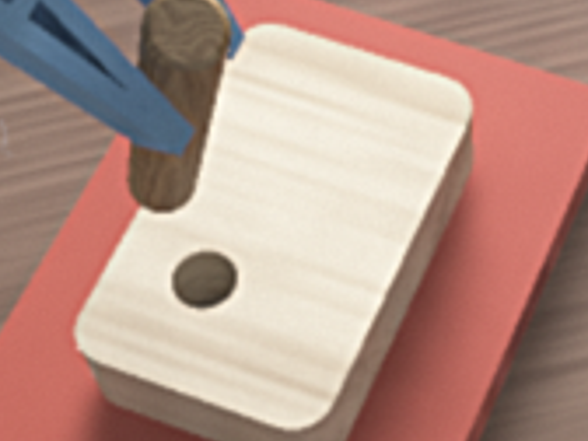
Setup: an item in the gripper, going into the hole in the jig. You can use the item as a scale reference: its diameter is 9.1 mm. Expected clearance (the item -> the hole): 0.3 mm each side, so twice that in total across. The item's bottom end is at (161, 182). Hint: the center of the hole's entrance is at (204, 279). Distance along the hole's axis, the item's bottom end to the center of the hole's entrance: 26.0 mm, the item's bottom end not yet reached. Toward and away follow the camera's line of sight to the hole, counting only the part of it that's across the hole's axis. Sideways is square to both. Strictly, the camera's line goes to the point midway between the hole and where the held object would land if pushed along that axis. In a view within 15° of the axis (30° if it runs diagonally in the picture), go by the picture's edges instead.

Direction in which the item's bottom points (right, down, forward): [-0.24, 0.22, 0.95]
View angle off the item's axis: 16°
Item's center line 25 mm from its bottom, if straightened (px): (124, 71)
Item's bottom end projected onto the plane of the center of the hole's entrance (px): (194, 277)
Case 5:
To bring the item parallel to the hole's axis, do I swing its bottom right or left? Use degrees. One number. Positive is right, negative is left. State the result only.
7
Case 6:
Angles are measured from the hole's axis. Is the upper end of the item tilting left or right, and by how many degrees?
Right, 7 degrees
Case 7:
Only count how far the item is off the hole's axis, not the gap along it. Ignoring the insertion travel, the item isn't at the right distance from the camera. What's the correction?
Bring it closer to the camera.
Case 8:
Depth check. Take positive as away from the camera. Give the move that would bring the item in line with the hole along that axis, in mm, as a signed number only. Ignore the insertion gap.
-1
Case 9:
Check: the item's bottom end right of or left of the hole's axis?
Left
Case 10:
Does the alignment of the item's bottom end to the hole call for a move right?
Yes
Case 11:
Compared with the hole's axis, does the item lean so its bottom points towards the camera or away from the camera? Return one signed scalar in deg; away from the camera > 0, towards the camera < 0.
20
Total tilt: 21°
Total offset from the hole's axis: 2 mm
